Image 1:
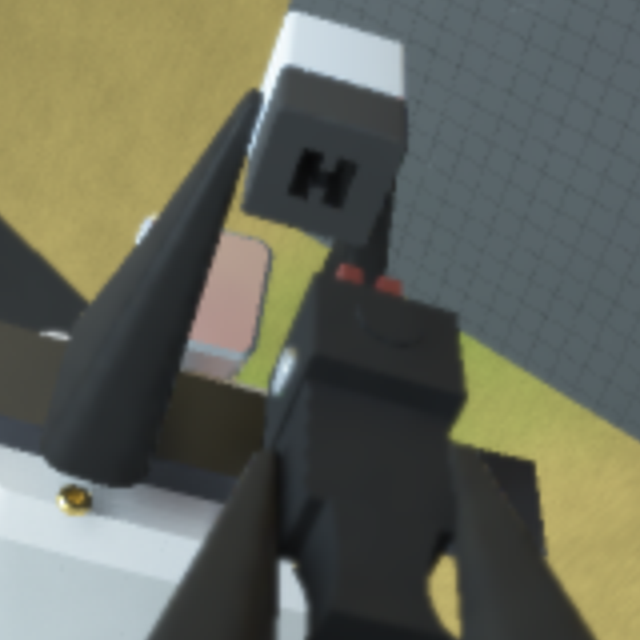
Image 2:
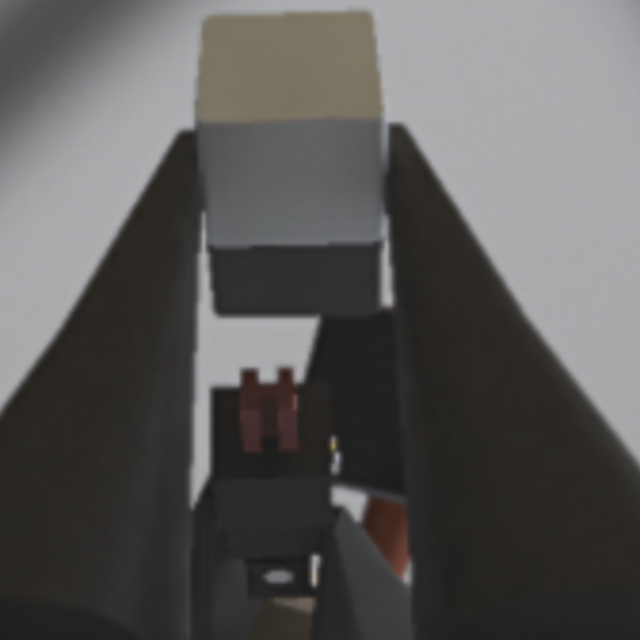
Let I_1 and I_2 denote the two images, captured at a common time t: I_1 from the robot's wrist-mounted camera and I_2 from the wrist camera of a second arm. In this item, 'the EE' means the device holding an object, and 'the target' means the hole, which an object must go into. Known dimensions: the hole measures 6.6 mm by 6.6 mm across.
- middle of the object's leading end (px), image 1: (360, 295)
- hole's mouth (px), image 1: (322, 179)
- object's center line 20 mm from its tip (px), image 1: (363, 426)
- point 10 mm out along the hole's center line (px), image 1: (319, 230)
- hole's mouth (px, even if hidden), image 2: (296, 260)
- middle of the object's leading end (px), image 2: (267, 387)
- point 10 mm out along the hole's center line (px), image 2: (298, 328)
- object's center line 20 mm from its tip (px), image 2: (273, 478)
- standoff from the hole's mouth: 24 mm
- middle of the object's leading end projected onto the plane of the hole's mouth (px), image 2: (258, 238)
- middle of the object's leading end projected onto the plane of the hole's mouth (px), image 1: (362, 166)
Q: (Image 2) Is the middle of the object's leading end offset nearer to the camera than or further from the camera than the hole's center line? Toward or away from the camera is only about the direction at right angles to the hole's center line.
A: further
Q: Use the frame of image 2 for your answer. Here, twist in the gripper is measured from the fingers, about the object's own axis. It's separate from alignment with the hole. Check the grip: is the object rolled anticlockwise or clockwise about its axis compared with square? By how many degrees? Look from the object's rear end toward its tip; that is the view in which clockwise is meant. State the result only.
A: 23 degrees clockwise
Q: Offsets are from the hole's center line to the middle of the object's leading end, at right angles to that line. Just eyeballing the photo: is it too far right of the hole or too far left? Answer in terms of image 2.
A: It's too far left.
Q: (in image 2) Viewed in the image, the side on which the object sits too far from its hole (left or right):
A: Left
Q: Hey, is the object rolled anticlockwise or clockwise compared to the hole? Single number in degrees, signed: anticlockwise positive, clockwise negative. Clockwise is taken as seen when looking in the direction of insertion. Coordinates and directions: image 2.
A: -2
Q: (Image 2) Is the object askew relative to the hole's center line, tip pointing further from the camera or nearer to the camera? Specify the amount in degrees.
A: 4 degrees nearer
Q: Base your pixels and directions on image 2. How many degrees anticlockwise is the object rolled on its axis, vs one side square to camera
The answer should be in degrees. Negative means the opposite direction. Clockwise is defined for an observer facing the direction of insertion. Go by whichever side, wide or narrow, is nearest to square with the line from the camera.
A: 1
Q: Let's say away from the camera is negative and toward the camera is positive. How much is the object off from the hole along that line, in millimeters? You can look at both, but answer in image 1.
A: +2 mm
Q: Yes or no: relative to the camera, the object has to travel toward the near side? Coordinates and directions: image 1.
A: No
